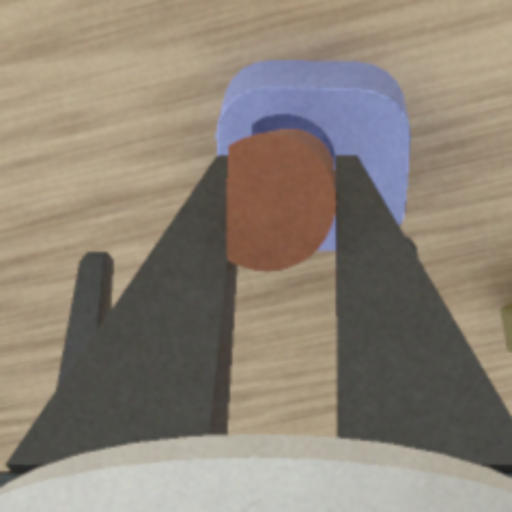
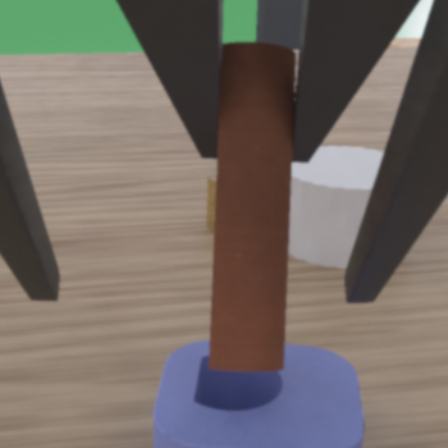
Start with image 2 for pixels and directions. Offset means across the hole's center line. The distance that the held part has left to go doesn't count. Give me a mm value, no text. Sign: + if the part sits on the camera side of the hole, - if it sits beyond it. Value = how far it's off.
1.0
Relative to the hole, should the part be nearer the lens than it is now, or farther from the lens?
Farther
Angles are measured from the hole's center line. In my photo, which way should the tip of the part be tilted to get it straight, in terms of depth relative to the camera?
Away from the camera
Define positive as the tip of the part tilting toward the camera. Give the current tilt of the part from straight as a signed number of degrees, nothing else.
25.2
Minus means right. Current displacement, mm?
-1.2 mm
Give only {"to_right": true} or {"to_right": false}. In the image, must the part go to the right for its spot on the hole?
{"to_right": false}
